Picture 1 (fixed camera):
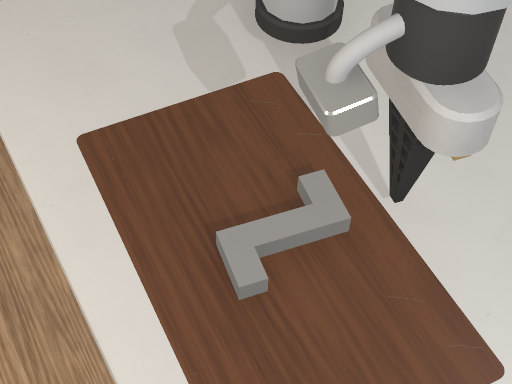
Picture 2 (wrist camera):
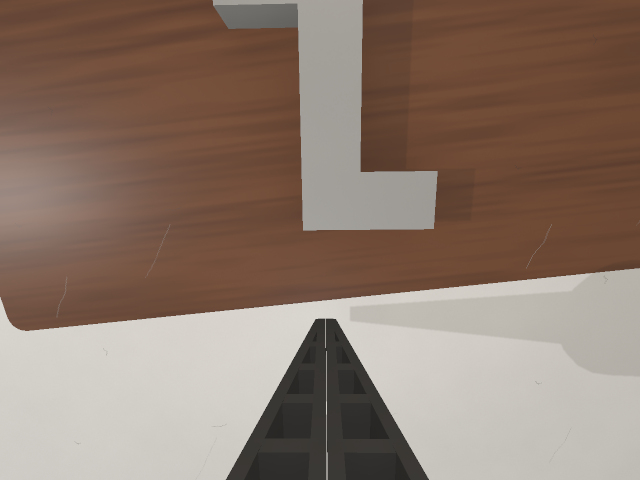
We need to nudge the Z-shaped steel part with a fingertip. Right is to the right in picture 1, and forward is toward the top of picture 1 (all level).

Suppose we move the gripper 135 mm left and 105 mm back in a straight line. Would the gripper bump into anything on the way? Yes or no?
Yes
